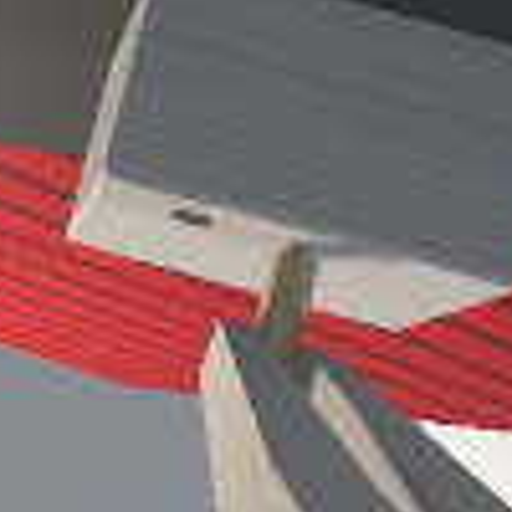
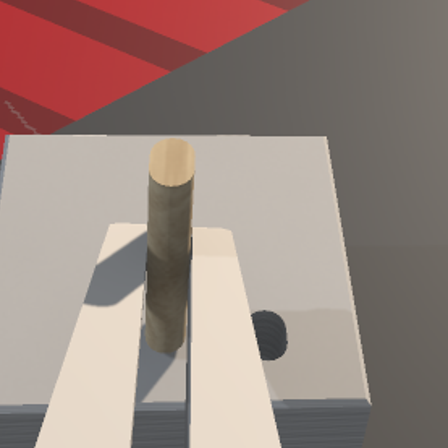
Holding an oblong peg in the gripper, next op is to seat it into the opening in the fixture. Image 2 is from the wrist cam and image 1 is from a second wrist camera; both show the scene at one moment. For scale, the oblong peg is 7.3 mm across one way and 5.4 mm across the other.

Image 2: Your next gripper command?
Turn the oblong peg 3° anticlockwise, as seen from its back end. Shift the oblong peg 13.4 mm to the right and 1.5 mm away from the viewer. Then slide it straight in.
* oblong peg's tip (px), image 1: x=295, y=258
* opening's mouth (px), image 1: x=193, y=219
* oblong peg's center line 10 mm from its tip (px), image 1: x=277, y=336
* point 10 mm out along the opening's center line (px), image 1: x=172, y=297
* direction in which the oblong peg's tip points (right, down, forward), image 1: [0.24, -0.97, 0.10]
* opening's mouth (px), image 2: x=266, y=335
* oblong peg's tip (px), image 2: x=165, y=328
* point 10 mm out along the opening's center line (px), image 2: x=273, y=287
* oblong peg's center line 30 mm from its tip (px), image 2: x=171, y=171
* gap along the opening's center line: 1.2 mm
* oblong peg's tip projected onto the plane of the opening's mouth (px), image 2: x=165, y=333
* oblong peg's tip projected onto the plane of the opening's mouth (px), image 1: x=298, y=248
